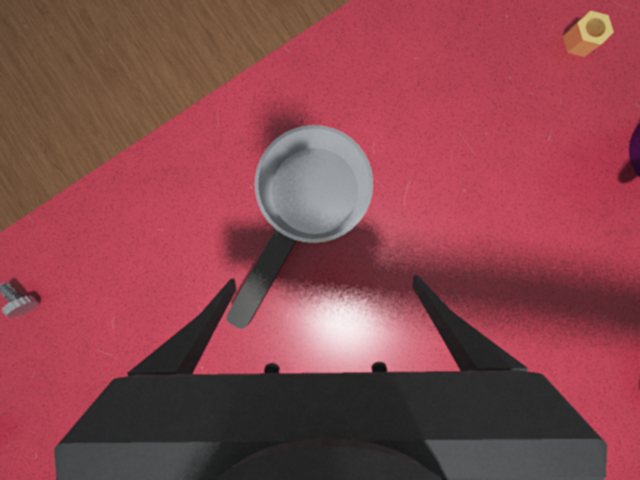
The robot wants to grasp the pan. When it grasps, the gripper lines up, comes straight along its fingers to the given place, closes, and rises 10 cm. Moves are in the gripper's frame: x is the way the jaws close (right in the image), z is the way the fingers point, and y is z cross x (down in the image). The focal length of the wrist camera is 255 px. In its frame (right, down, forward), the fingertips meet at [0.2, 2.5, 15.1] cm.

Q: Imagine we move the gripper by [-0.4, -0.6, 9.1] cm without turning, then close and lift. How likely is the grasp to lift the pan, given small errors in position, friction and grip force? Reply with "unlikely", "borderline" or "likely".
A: unlikely

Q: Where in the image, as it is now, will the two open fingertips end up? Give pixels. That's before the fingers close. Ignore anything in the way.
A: [260, 224] and [375, 222]
